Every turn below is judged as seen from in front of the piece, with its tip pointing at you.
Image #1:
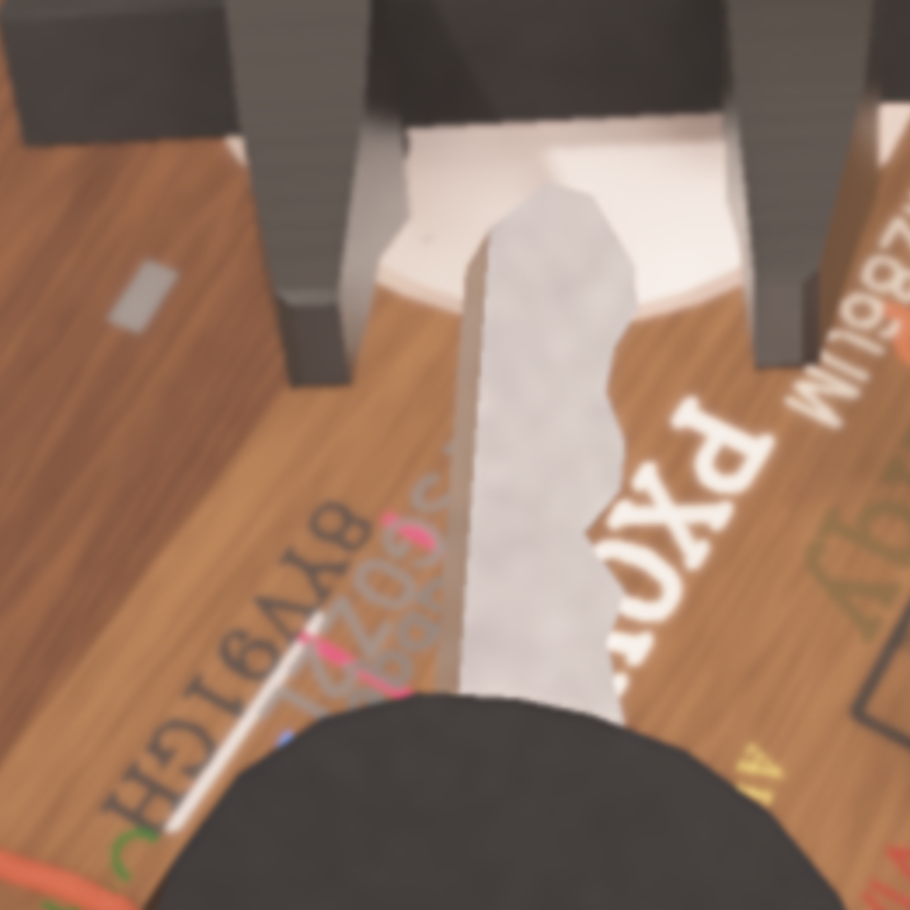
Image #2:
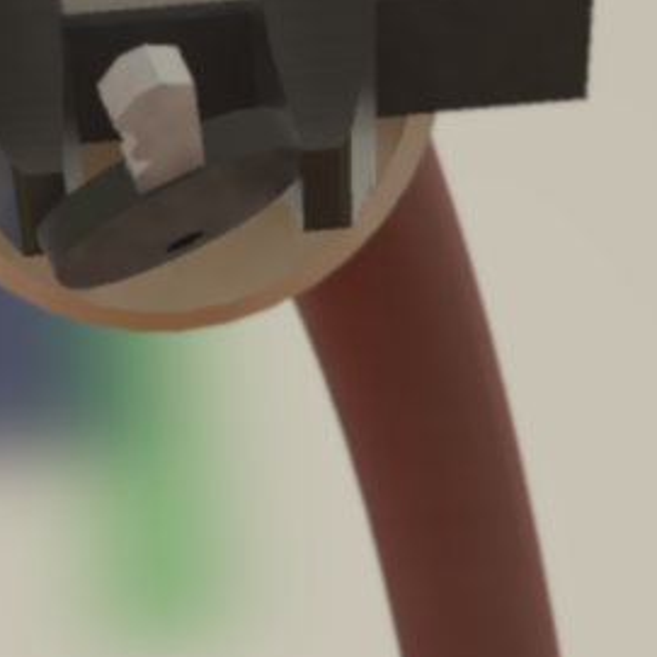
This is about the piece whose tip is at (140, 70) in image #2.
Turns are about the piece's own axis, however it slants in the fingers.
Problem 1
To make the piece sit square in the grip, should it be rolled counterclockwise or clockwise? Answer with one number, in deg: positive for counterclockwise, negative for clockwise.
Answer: -20.0
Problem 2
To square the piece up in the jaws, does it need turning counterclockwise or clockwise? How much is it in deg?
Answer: Clockwise, 20.0°
